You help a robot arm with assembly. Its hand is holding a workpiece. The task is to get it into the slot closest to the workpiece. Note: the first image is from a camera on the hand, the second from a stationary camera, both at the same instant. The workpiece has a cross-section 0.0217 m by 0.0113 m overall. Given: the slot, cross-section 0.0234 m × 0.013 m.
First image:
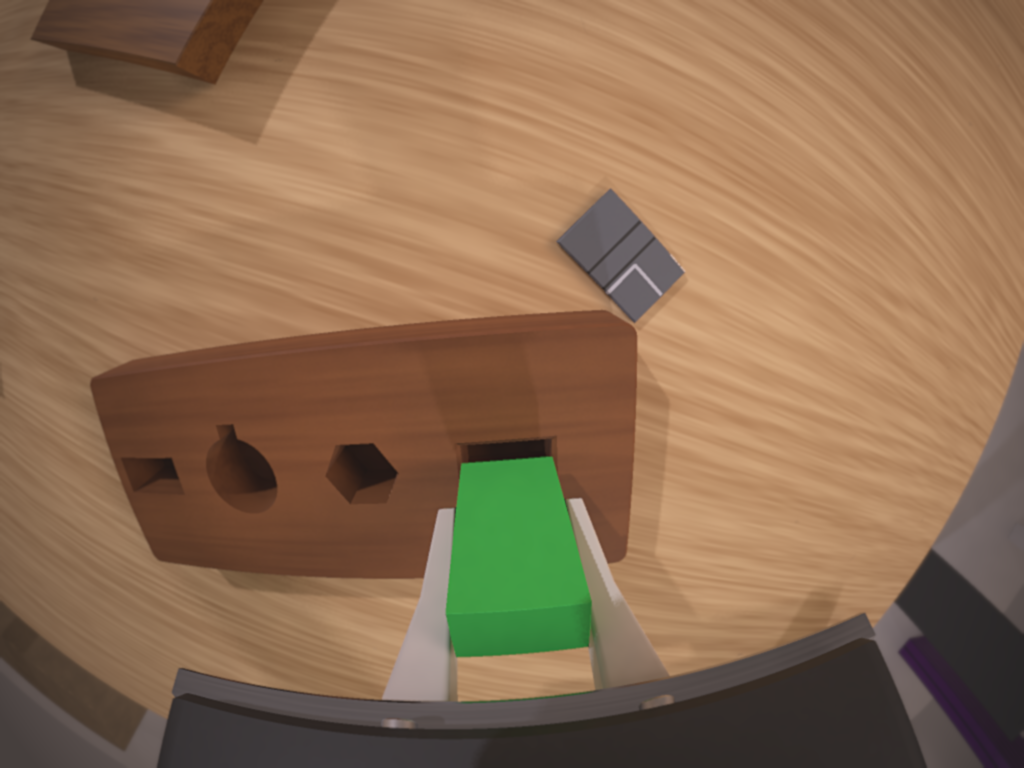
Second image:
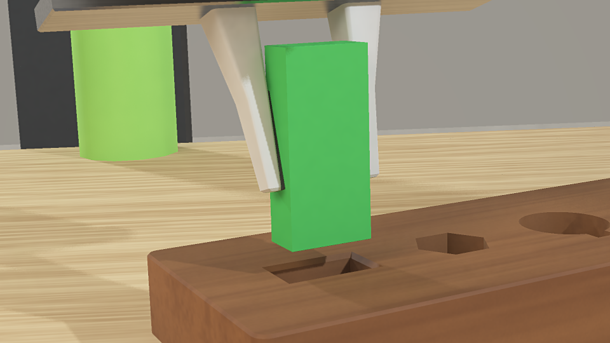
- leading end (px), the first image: (508, 480)
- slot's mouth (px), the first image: (507, 466)
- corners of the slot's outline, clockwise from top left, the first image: (459, 447), (552, 440), (553, 484), (465, 491)
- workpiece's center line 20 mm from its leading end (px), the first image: (512, 529)
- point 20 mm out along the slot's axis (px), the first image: (511, 509)
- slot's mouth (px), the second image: (322, 266)
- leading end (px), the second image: (321, 240)
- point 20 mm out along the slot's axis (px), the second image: (320, 187)
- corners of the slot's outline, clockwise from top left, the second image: (268, 267), (349, 253), (376, 265), (291, 281)
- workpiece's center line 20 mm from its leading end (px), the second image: (319, 160)
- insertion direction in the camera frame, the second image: [0.03, 0.98, 0.20]
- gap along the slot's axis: 6.8 mm
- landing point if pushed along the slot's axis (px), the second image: (322, 266)
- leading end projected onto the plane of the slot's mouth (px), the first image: (507, 467)
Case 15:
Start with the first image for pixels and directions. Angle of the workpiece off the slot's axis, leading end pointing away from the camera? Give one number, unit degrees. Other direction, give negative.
0
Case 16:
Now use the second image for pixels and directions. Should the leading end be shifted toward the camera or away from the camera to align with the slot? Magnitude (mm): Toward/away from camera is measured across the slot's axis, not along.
0.2 mm toward
